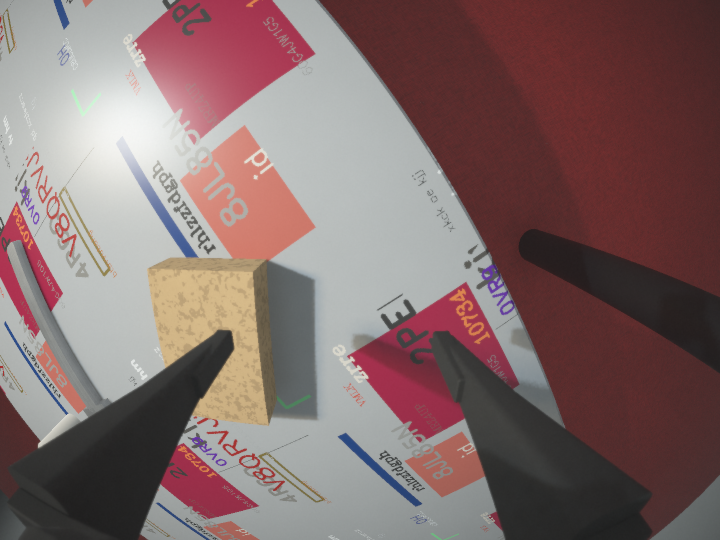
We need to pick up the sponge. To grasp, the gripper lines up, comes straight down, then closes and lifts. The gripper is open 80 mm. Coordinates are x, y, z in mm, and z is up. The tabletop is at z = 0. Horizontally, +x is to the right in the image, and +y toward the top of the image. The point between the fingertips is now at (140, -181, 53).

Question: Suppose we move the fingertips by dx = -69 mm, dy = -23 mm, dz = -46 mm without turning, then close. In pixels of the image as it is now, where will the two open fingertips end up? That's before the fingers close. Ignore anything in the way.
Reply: (161, 333) and (284, 340)

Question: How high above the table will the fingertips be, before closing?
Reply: 8 mm

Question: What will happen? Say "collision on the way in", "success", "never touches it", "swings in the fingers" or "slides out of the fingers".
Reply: success

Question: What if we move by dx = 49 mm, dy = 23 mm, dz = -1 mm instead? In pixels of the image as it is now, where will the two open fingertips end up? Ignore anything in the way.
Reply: (353, 283) and (544, 282)

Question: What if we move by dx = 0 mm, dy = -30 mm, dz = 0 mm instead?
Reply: (244, 399) and (425, 400)

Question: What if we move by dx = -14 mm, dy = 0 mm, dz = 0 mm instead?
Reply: (203, 338) and (397, 342)

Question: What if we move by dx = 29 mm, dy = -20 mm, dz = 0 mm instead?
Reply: (305, 382) and (489, 376)
